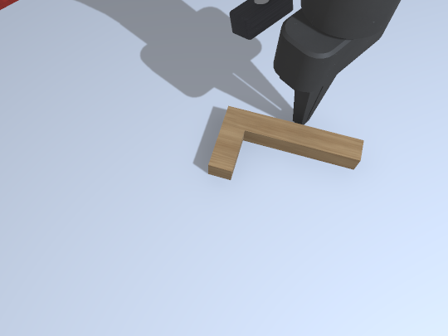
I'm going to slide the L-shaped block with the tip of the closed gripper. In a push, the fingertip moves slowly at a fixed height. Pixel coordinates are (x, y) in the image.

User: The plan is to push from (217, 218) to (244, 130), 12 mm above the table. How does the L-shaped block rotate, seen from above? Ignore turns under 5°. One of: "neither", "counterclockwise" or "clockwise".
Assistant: clockwise
